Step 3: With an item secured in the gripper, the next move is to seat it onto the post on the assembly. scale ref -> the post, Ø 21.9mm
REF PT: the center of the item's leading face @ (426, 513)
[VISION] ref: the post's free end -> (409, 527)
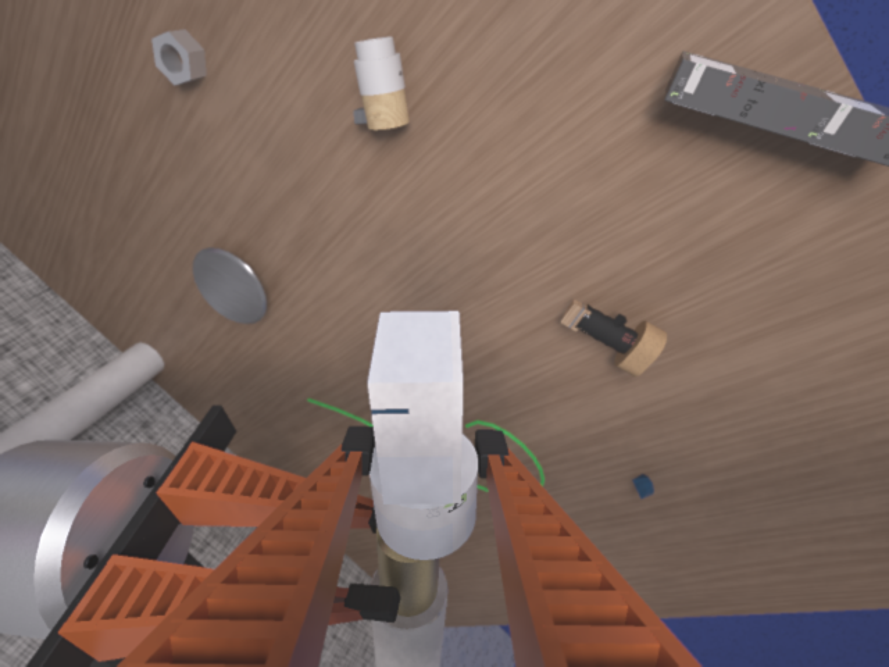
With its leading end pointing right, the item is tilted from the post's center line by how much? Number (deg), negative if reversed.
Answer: 3
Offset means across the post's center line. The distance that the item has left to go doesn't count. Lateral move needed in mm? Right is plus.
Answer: -5.2 mm
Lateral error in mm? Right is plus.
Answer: 5.2 mm
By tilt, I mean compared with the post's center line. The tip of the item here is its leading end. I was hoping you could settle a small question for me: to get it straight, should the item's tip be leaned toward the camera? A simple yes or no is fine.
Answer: No
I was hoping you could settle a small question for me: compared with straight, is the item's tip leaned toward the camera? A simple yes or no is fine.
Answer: Yes
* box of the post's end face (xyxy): [382, 503, 436, 553]
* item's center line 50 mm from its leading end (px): (420, 396)
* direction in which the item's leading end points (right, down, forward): [0.01, 0.82, 0.58]
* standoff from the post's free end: 8.1 mm
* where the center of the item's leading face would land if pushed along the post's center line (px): (425, 527)
